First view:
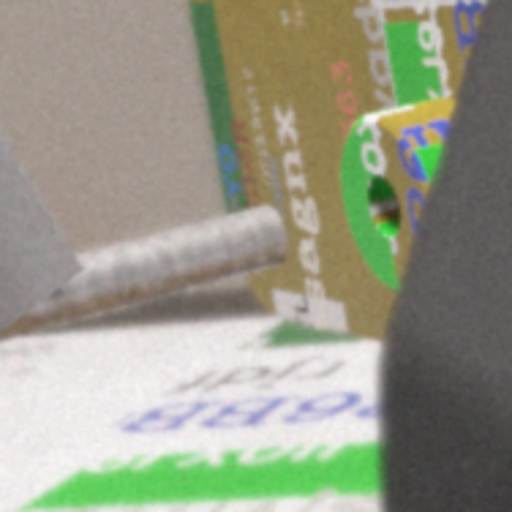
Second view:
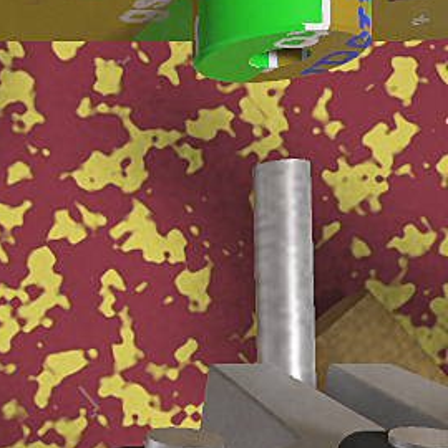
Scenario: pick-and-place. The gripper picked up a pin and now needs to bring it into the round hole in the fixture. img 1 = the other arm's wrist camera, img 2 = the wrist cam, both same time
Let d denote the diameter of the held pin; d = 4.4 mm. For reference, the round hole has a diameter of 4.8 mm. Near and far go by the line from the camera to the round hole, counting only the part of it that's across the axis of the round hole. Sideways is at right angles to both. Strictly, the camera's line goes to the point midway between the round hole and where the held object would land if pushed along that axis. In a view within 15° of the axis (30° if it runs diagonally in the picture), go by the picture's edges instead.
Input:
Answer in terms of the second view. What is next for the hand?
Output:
It's lined up and straight, so guide it straight in.
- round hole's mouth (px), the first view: (384,206)
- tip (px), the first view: (272,235)
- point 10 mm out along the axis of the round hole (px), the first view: (265,237)
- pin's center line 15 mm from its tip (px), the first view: (80,287)
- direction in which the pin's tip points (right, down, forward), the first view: [0.83, -0.18, 0.53]
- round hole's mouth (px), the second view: (279,57)
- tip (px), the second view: (281,166)
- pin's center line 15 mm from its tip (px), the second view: (285,342)
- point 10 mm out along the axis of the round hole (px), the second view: (281,174)
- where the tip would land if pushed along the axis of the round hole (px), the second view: (279,57)
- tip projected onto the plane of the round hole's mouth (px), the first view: (383,205)
